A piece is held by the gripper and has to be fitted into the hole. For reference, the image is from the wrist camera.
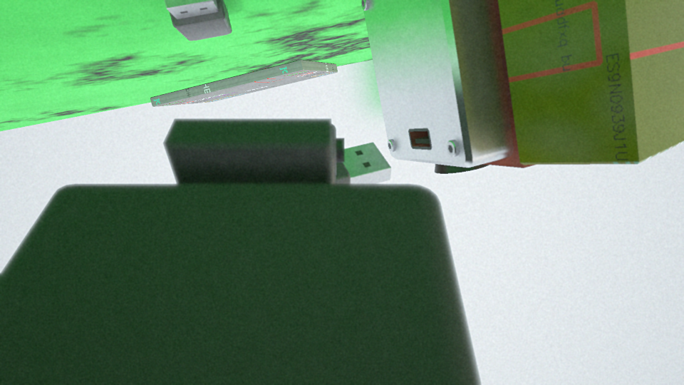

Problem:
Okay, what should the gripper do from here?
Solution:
Roll the piece 35° counterclockwise, as seen from its tail end. Move the piece 3.4 mm up in the image and 10.7 mm farther from the camera. Then guide it straight in.
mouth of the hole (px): x=419, y=138
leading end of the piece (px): x=382, y=160
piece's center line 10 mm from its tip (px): x=347, y=168
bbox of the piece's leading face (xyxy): [372, 141, 392, 180]
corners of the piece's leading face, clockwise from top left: x=373, y=141, x=392, y=167, x=390, y=180, x=372, y=154
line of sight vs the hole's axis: 64°
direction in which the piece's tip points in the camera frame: [0.93, -0.24, 0.26]
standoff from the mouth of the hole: 17.5 mm
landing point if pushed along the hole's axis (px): x=438, y=146
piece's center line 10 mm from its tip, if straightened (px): x=347, y=168
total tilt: 0°
